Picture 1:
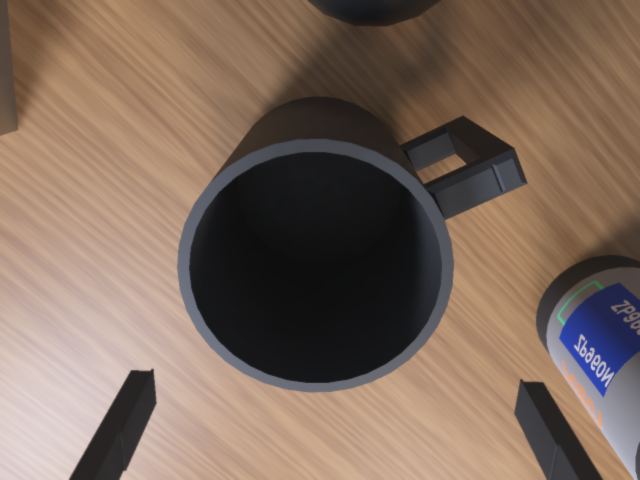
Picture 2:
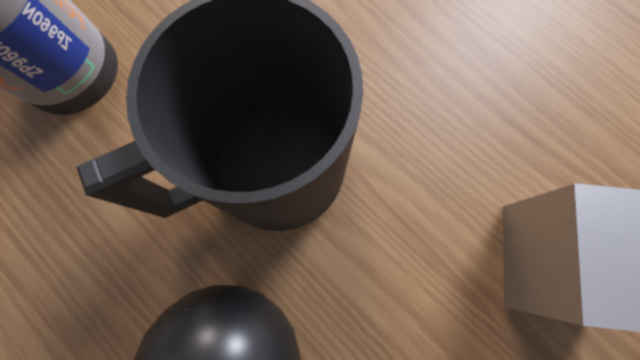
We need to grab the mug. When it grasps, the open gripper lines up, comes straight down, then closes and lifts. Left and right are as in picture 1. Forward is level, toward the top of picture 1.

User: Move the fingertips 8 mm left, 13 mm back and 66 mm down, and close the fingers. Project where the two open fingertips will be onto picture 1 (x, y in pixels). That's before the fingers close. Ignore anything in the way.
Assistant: (185, 313) and (437, 320)

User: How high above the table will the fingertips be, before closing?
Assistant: 56 mm

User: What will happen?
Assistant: A finger catches its edge, and pushes it aside.
